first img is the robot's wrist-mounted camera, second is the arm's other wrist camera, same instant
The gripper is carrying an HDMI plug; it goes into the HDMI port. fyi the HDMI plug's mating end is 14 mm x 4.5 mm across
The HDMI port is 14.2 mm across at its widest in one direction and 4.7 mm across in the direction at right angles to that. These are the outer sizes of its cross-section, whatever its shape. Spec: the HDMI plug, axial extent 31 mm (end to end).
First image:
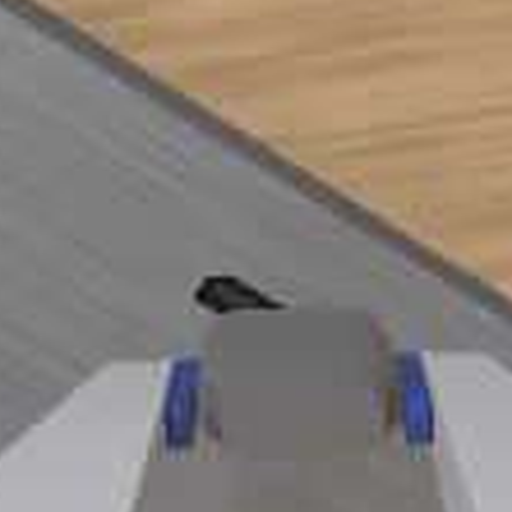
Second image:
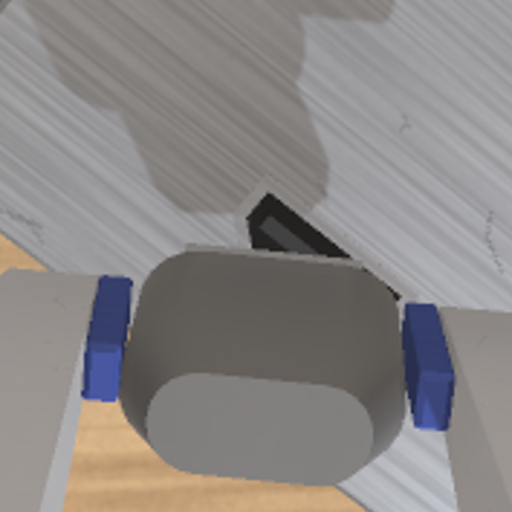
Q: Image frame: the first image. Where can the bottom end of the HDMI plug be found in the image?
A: x=290, y=327
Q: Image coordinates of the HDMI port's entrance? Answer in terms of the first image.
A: x=256, y=314
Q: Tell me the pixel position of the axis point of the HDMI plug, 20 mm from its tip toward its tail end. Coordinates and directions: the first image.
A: x=298, y=383
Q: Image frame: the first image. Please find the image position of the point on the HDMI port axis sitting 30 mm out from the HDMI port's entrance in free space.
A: x=251, y=405
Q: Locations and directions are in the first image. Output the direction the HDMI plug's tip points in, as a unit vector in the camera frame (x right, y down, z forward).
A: [-0.04, -0.31, 0.95]
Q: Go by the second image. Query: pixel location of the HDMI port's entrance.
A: x=317, y=265
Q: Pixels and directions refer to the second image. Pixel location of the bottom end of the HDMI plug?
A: x=271, y=277
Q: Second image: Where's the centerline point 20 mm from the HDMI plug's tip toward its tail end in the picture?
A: x=264, y=368
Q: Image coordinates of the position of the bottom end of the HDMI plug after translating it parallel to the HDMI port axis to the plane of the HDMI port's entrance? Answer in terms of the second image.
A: x=271, y=259
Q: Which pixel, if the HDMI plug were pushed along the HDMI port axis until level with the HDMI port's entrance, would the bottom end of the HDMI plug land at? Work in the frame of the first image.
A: x=290, y=315
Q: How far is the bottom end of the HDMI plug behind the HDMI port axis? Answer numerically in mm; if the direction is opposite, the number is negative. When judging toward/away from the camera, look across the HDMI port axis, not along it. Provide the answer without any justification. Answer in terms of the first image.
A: 0.0
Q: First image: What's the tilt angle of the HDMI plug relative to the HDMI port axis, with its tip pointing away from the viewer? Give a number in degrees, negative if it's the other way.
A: 1.4
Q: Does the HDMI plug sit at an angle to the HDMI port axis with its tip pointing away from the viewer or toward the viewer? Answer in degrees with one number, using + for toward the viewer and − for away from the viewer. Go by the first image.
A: -1.4
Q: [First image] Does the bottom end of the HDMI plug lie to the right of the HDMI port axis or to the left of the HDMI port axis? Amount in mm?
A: 3.8 mm right
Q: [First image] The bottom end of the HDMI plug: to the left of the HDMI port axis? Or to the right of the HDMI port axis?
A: right
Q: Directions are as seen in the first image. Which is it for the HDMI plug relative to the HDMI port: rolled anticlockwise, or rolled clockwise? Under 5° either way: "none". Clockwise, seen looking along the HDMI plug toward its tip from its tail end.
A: anticlockwise
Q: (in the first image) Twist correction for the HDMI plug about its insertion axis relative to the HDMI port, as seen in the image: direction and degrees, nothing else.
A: clockwise 33.9°
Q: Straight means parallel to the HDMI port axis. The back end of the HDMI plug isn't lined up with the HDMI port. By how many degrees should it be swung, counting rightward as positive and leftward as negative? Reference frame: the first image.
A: -2.0°
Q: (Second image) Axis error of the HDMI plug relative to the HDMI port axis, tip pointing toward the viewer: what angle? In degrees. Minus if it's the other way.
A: 0.9
